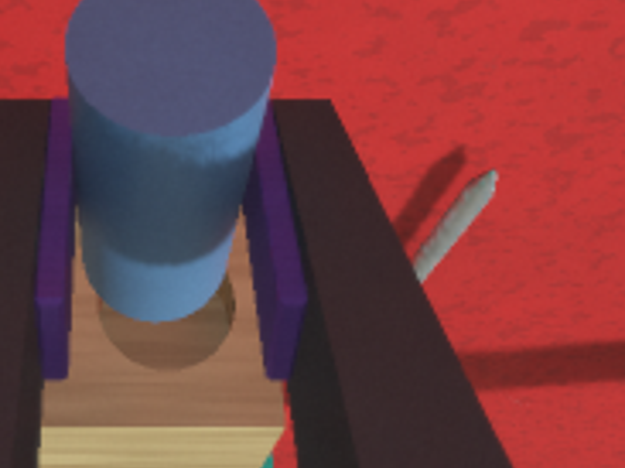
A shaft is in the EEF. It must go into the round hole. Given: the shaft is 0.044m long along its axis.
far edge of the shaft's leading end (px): (161, 184)
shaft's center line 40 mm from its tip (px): (168, 68)
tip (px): (154, 249)
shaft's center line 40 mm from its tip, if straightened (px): (168, 68)
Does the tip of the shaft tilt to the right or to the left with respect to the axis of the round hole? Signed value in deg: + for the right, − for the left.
0.0
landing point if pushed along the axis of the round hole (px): (149, 317)
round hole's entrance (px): (165, 300)
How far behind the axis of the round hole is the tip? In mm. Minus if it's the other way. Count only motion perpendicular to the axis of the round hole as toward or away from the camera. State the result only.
-3
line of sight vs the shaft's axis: 22.6 deg
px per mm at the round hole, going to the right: 7.0
